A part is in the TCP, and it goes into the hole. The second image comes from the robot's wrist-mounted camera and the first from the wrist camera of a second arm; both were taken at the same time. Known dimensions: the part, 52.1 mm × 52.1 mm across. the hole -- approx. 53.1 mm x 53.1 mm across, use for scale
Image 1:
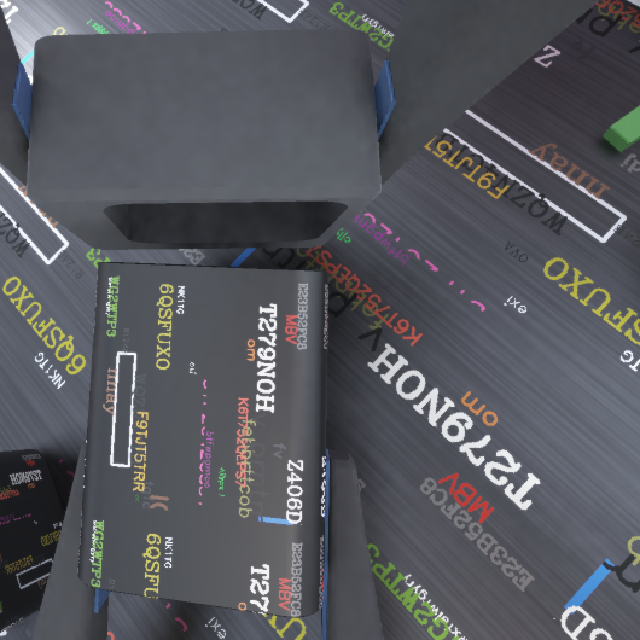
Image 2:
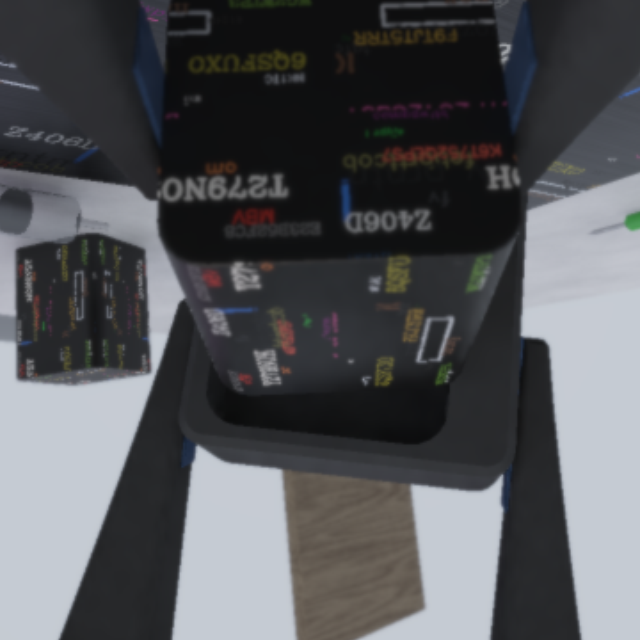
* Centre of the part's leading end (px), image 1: [222, 269]
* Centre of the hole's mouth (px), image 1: [223, 225]
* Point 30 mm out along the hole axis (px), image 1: [225, 350]
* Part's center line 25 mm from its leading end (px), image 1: [218, 370]
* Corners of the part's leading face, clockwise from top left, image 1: [88, 260], [329, 270], [326, 276], [150, 268]
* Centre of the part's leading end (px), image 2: [337, 274]
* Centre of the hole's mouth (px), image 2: [335, 315]
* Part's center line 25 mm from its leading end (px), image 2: [336, 224]
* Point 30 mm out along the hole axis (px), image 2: [324, 274]
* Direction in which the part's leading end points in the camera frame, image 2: [0.01, 0.43, 0.90]
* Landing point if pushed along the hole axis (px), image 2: [340, 288]
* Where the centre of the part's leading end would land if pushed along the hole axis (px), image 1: [222, 230]
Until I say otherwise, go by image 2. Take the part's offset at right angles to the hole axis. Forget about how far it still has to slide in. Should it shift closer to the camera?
Yes
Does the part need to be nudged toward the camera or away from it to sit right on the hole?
Toward it
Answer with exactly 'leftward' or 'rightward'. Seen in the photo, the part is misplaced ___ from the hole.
rightward
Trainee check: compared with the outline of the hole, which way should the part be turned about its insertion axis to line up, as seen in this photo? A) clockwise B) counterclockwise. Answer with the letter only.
A
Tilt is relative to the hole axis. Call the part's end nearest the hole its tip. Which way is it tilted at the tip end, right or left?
left
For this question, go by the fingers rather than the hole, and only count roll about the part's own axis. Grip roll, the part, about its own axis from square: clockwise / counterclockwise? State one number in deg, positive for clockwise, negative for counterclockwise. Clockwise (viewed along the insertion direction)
-1.6
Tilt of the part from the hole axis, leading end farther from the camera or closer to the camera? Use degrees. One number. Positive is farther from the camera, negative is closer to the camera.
-3.5
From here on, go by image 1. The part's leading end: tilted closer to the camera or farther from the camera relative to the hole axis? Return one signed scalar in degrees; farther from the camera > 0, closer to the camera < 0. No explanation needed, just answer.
-4.8
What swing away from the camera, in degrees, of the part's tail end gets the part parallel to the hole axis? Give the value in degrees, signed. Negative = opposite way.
-4.8
